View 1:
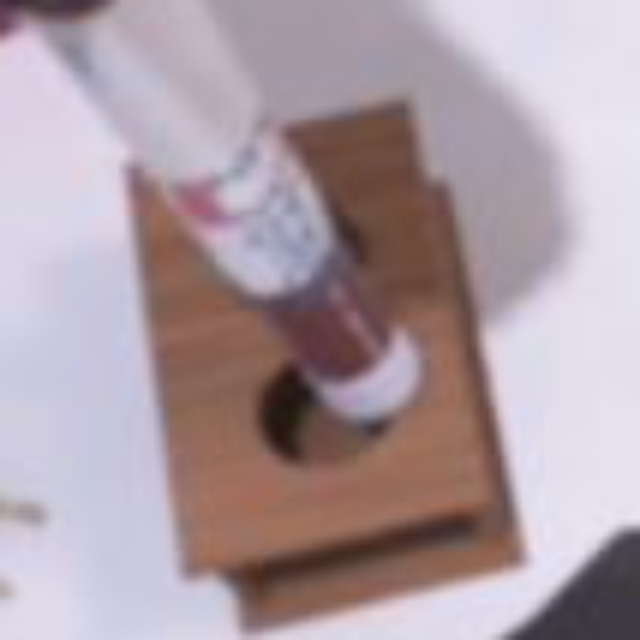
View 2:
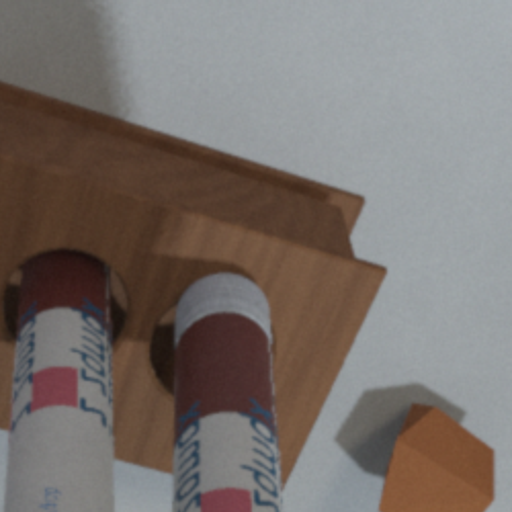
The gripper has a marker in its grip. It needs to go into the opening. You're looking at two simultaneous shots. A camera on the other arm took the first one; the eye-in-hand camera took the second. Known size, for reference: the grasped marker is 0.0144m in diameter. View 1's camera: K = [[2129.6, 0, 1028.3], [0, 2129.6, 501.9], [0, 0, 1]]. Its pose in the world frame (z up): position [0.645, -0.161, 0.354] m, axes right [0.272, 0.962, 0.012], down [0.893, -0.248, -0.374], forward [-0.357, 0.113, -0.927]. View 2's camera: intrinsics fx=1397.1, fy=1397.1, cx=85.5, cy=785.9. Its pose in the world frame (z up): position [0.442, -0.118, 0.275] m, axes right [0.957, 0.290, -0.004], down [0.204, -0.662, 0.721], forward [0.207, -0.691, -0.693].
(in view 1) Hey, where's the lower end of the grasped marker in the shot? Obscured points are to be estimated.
(372, 377)
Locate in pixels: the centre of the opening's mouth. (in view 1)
(323, 403)
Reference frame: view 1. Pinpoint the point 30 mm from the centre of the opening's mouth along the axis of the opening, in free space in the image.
(257, 309)
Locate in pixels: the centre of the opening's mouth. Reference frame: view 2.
(210, 353)
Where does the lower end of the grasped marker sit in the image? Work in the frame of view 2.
(222, 314)
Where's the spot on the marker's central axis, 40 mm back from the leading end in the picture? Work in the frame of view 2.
(226, 467)
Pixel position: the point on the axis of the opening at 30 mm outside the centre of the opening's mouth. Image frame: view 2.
(222, 458)
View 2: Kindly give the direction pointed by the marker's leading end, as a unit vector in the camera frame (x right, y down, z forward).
[0.05, -0.74, 0.67]
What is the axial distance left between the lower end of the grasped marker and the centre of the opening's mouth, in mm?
2.3 mm
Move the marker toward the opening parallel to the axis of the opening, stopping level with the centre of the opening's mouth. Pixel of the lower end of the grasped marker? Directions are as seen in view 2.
(221, 306)
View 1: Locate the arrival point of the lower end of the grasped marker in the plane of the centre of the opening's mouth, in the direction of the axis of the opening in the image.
(376, 383)
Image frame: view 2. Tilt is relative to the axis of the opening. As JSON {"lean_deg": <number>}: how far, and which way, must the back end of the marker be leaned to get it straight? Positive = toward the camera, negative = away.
{"lean_deg": 1.5}
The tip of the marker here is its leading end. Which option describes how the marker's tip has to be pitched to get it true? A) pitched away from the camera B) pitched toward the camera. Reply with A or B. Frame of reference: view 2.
A
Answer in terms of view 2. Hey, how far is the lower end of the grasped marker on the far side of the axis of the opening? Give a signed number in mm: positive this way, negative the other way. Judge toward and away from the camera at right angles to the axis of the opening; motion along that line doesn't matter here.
-7.6
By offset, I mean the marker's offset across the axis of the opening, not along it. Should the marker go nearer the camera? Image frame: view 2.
No
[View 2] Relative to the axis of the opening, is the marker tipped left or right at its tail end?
left
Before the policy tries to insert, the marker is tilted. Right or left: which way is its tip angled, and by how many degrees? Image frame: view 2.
Right, 3.0 degrees
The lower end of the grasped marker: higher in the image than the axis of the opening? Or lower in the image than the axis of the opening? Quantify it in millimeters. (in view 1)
higher, 3.3 mm
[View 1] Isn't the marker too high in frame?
Yes
